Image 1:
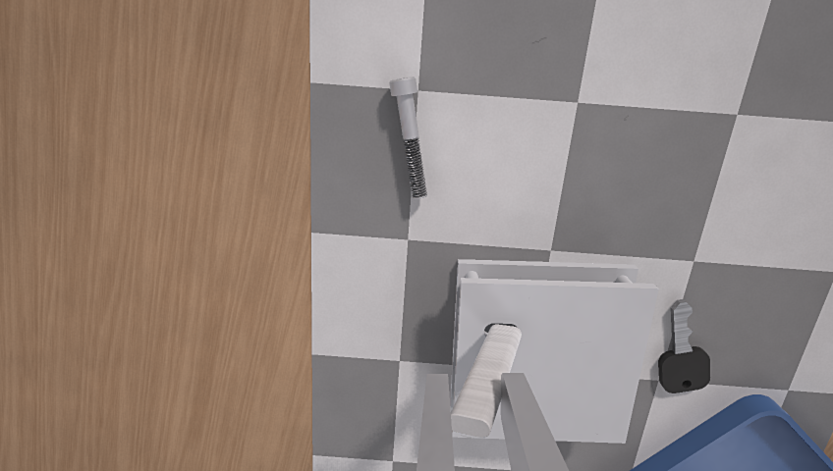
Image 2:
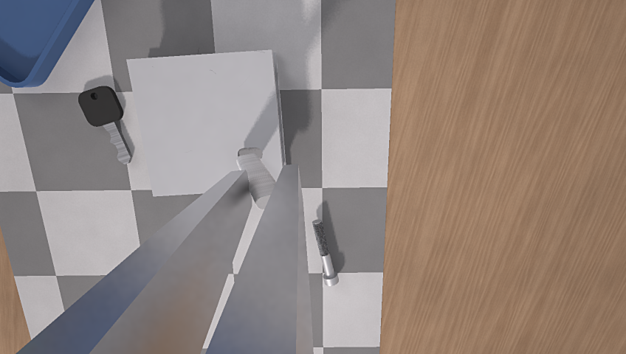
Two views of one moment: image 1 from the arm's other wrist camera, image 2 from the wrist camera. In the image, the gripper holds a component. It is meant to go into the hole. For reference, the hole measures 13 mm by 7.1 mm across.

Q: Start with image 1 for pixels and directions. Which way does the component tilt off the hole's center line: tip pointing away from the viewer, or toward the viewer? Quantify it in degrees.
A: Away, 10 degrees
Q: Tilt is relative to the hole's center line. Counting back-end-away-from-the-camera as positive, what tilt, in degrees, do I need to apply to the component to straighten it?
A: 10 degrees
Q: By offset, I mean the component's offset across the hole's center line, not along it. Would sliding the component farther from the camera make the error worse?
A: No
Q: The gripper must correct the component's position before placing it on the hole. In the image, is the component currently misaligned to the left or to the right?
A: To the right
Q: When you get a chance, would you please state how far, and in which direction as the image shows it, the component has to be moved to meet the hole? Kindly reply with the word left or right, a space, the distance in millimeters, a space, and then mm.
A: left 1 mm
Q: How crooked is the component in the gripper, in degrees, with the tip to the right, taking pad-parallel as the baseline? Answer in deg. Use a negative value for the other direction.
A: 18
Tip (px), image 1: (505, 332)
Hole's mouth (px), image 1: (501, 331)
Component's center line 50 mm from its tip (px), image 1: (474, 410)
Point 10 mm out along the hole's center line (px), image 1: (505, 347)
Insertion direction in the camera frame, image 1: [0.03, -0.34, 0.94]
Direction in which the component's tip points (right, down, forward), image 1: [0.34, -0.24, 0.91]
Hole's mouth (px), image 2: (250, 154)
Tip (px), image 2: (247, 159)
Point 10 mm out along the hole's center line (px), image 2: (246, 158)
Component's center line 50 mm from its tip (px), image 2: (267, 194)
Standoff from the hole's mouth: 3 mm
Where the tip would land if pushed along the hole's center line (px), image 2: (248, 158)
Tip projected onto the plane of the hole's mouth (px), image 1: (504, 327)
